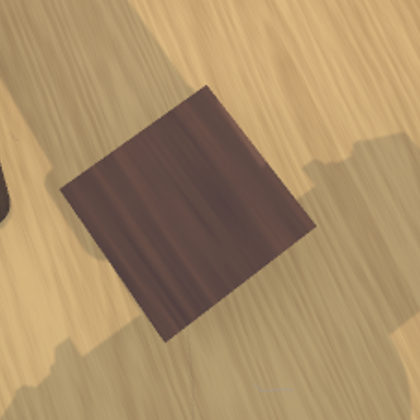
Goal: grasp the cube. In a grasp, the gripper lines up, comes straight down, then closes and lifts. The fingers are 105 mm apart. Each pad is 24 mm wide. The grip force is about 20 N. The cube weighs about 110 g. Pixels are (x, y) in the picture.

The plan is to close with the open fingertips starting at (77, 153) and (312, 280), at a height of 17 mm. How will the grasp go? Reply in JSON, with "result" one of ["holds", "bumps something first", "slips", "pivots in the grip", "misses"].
{"result": "holds"}
